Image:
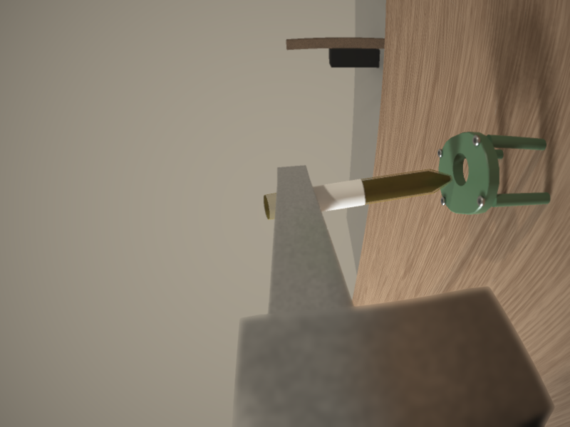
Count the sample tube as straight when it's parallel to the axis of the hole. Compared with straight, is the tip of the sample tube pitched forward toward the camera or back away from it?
The tip is pitched forward toward the camera.

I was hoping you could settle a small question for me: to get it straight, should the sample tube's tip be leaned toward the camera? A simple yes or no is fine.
No

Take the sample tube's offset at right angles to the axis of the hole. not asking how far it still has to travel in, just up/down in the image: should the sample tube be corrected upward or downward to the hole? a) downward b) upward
b

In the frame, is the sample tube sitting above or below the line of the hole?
Below

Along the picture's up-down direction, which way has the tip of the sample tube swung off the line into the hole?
Upward

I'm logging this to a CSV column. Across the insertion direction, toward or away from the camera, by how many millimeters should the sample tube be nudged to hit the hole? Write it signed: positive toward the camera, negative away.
6

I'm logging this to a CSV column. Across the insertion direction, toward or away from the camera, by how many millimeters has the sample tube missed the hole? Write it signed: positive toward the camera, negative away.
-6

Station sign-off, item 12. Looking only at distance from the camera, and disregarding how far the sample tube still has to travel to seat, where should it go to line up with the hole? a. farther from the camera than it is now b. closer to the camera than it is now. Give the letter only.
b
